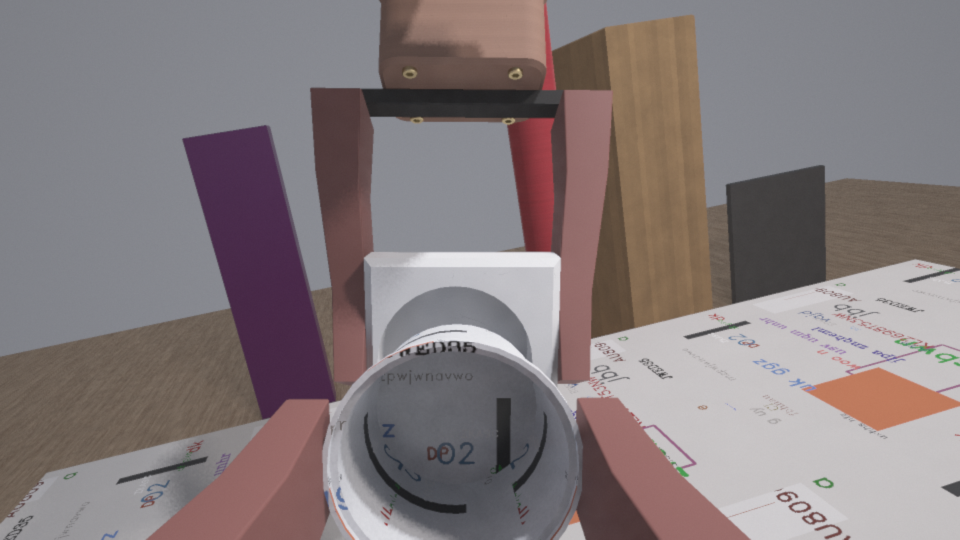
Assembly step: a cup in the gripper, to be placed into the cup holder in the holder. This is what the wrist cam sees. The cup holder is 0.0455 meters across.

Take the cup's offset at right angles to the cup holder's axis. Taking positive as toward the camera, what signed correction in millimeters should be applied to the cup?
+2 mm

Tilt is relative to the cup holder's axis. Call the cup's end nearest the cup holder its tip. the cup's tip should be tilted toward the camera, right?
yes

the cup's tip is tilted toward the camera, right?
no

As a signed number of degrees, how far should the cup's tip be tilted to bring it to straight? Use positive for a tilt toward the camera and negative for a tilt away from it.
+2°

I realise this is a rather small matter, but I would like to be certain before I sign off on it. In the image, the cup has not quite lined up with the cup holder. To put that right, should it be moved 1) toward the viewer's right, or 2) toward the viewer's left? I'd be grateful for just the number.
2

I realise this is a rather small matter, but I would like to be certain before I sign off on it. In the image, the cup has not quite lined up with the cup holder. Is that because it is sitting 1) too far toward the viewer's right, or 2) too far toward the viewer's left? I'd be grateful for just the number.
1

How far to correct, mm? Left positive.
1 mm
